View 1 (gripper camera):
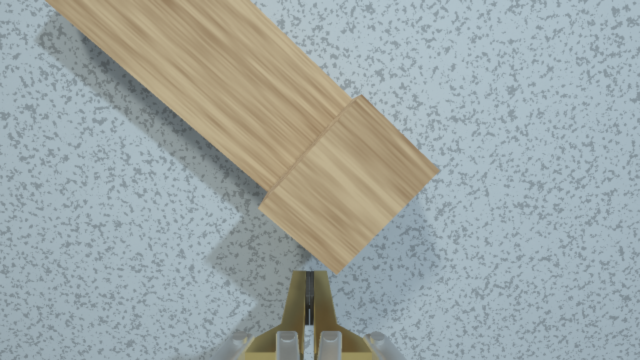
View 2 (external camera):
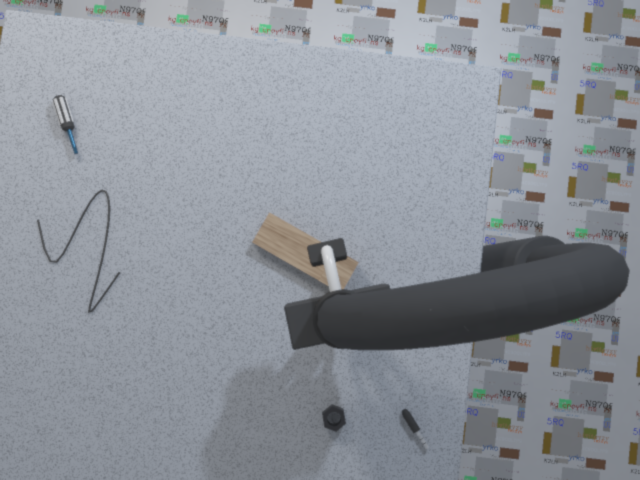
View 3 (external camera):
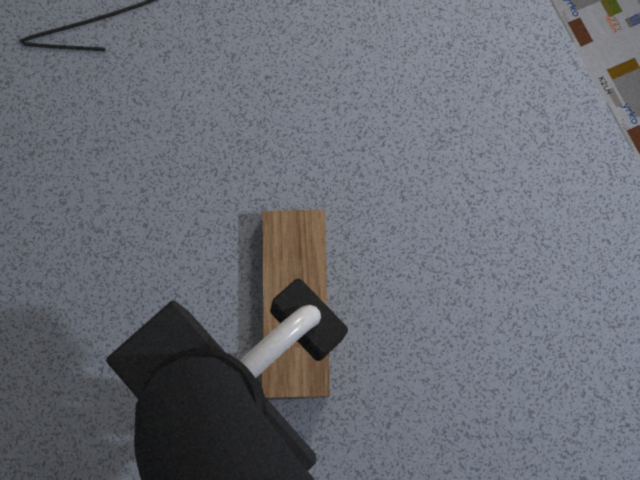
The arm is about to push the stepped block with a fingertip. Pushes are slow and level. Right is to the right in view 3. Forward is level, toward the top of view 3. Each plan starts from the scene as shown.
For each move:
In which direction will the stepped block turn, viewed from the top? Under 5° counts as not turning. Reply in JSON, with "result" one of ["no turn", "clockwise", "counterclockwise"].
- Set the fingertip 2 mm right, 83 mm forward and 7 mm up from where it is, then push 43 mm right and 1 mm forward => {"result": "clockwise"}
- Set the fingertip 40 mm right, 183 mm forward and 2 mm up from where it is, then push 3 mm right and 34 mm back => {"result": "no turn"}
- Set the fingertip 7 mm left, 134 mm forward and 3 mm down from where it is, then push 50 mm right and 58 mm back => {"result": "clockwise"}
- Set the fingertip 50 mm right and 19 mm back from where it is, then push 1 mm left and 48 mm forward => {"result": "no turn"}
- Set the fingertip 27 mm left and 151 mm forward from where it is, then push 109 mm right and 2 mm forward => {"result": "clockwise"}
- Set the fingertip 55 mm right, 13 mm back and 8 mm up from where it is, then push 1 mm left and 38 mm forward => {"result": "no turn"}
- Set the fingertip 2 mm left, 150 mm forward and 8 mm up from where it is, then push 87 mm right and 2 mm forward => {"result": "clockwise"}
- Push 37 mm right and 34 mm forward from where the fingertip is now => {"result": "counterclockwise"}
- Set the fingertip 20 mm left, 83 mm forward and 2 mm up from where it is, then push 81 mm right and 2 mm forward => {"result": "clockwise"}
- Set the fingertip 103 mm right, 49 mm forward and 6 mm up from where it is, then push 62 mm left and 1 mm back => {"result": "clockwise"}
